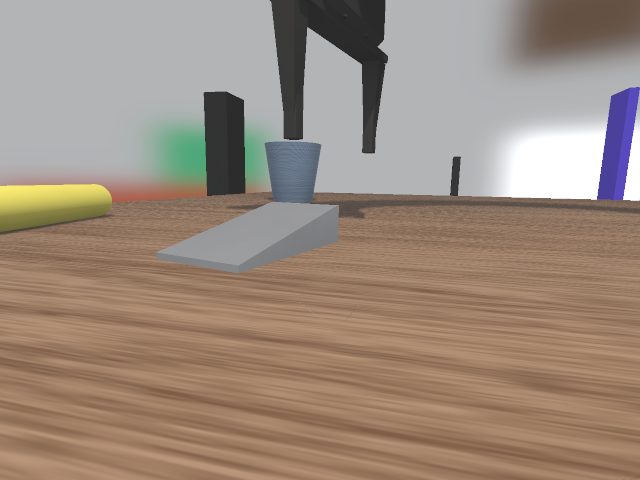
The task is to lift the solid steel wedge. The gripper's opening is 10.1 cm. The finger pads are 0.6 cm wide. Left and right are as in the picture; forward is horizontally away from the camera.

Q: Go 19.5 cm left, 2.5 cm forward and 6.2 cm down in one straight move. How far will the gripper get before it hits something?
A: About 17.0 cm
